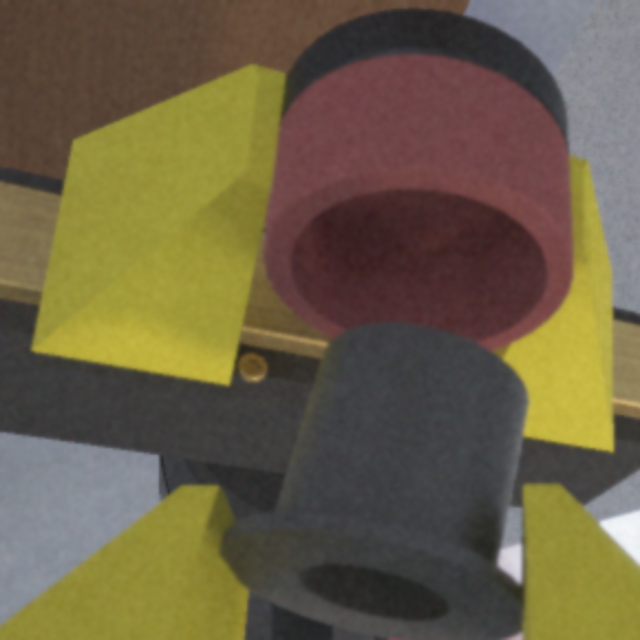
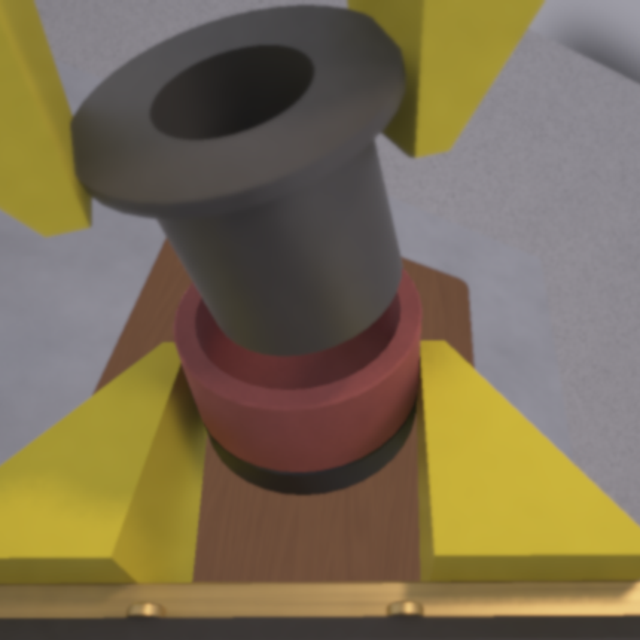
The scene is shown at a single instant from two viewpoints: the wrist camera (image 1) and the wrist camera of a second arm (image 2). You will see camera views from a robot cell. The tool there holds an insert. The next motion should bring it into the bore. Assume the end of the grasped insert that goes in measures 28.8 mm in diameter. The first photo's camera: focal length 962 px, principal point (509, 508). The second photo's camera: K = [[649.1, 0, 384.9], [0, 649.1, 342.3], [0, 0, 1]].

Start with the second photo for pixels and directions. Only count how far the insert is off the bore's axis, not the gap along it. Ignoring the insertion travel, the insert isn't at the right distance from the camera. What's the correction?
Move it farther from the camera.
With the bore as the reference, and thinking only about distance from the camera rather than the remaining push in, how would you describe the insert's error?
Closer to the camera than the target
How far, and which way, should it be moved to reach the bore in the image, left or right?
1.8 mm left
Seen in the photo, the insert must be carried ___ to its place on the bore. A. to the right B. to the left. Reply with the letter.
B
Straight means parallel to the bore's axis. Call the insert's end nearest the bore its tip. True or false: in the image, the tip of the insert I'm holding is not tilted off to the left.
True
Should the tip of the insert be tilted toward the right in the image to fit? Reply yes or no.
no
